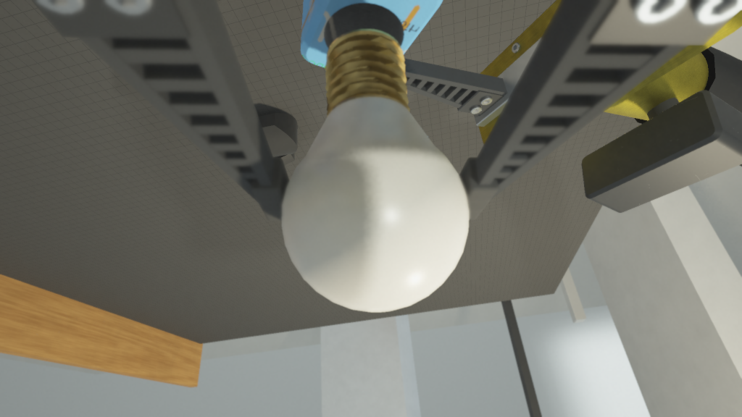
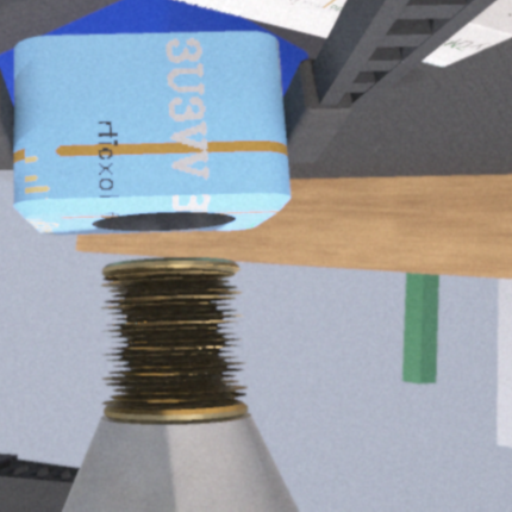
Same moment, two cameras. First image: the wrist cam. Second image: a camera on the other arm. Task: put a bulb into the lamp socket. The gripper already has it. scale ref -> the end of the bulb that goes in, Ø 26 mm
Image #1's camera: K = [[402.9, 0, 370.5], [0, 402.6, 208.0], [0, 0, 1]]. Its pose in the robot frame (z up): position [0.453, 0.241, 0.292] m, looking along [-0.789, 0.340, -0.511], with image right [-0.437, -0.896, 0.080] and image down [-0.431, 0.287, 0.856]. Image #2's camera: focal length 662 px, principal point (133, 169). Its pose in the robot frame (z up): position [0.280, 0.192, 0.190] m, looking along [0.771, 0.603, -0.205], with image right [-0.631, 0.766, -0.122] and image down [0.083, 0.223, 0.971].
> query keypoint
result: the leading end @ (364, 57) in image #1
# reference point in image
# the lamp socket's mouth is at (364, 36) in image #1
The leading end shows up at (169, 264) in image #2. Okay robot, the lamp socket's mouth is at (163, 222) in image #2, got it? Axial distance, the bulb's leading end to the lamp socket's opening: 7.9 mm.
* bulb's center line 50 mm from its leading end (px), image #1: (373, 196)
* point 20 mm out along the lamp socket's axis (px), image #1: (365, 85)
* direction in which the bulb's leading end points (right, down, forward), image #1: [-0.06, -0.92, 0.38]
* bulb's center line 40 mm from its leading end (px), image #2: (179, 503)
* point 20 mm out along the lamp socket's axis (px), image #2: (168, 333)
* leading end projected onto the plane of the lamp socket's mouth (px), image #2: (168, 222)
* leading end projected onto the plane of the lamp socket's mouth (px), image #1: (364, 39)
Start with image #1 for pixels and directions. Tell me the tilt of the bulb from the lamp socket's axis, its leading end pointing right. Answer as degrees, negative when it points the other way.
-2.1
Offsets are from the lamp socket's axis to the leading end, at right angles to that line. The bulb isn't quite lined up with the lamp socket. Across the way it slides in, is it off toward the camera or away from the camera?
away
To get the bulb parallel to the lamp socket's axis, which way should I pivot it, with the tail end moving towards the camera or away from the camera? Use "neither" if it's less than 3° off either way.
neither
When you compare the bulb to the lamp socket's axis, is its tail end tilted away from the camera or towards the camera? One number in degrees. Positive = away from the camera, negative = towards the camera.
+0.6
